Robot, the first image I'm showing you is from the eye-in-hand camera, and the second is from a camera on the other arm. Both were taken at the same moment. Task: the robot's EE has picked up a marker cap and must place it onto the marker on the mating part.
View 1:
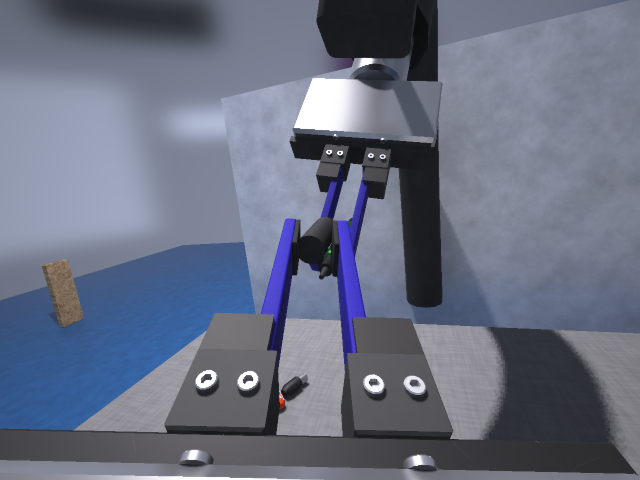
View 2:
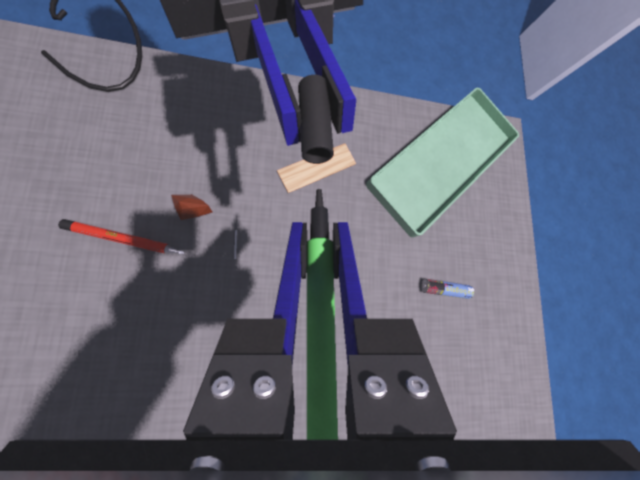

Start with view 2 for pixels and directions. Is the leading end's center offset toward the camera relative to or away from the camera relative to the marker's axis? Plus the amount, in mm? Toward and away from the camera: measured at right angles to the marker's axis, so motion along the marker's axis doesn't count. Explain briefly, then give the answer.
View 2: leading end at (317, 155), marker at (319, 190)
View 1: leading end at (325, 228), marker at (321, 277)
Let g be the gap along the axis, d the offset away from view 2's camera, and s the offset to the right in view 2
s ≈ -0.3 mm
In view 2 it looks 12.6 mm out along the axis: 0.9 g - 0.44 d = 12.6
In view 1 it looks -21.9 mm out along the axis: 0.49 g + 0.79 d + 0.36 s = -21.9
Solving: g = 0.4 mm, d = -27.8 mm
Answer: 27.8 mm toward
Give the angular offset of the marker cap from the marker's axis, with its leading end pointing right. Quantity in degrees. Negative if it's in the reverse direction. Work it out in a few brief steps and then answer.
Leading end at (317, 155)
30 mm back along its center line: (313, 90)
If it were straight, that would be at (316, 90)
The difference has a component of 3.7 px left
At about 2.48 px/mm, that's 3.7 / 2.48 = 1.5 mm
Its rear end leans asin(1.5 / 30) = 3° that way, so its leading end points right
Answer: 3
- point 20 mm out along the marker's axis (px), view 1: (310, 295)
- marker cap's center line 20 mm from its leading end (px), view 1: (316, 240)
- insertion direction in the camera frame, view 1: [0.27, -0.30, 0.91]
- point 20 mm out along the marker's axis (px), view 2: (318, 152)
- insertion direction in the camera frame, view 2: [0.01, 0.96, -0.28]
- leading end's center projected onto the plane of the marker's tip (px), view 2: (317, 156)
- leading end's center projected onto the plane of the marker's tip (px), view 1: (325, 228)
